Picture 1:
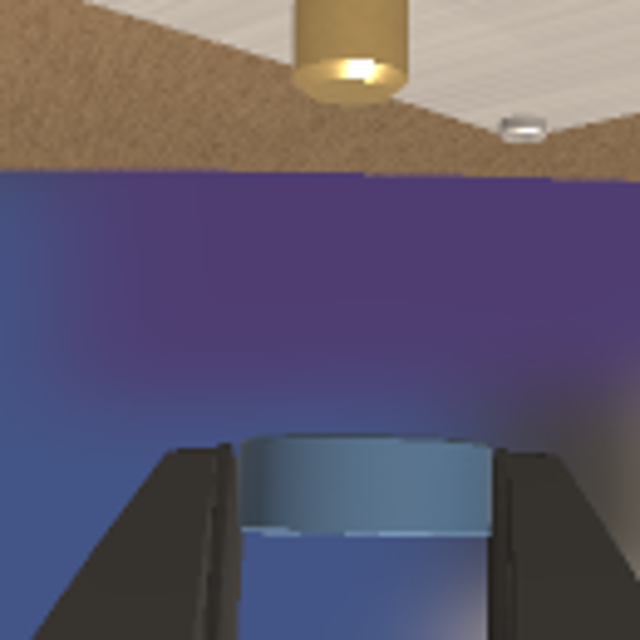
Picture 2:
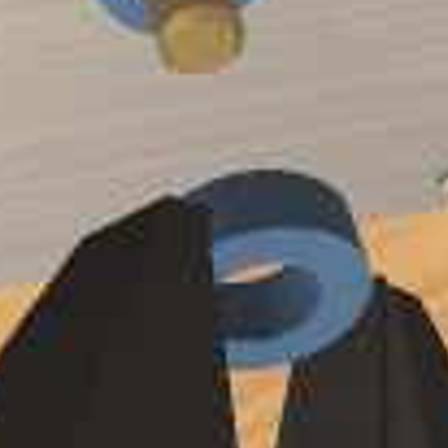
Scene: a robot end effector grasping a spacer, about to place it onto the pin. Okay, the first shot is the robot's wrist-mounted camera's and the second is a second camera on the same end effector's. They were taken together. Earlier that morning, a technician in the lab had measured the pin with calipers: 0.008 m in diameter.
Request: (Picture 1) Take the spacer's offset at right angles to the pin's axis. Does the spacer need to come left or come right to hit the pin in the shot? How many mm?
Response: Left, 1.5 mm
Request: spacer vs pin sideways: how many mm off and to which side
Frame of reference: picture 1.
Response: 1.5 mm, right
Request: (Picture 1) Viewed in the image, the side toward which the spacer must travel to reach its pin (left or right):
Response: Left
